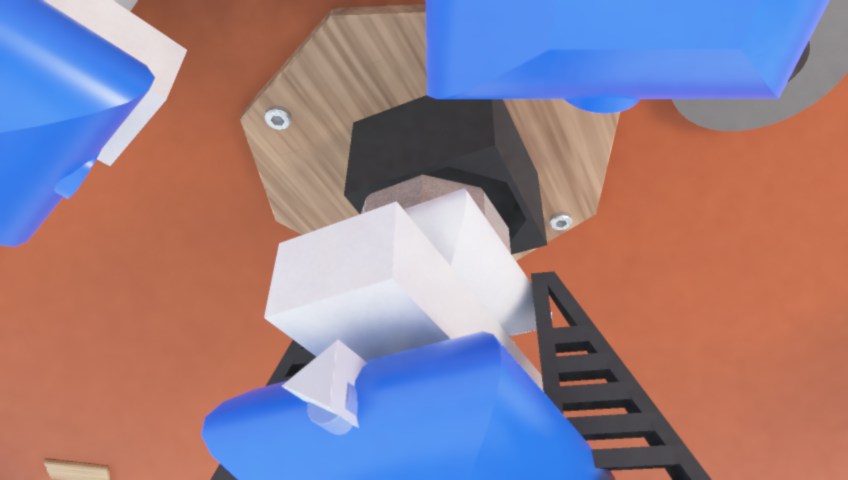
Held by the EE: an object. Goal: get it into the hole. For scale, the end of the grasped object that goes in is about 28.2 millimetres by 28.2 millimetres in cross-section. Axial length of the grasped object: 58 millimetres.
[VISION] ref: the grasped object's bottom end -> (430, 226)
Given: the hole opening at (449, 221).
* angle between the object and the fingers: 17°
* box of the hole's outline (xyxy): [376, 169, 523, 264]
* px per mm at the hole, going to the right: 4.8
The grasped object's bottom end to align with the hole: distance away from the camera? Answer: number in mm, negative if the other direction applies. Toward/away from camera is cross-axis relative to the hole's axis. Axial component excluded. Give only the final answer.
6
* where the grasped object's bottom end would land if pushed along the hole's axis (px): (430, 202)
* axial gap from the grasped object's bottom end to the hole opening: 6 mm
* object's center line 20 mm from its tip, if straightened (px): (428, 312)
